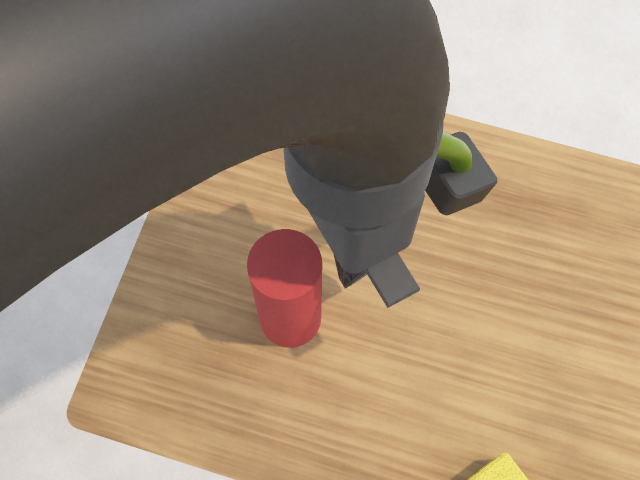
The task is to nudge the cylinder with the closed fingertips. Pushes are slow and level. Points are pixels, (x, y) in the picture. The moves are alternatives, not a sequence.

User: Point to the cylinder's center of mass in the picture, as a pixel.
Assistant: [287, 293]

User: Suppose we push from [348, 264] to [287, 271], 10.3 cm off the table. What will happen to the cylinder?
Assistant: It starts to tip over.

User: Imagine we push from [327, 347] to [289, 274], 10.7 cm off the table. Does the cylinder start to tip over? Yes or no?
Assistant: Yes
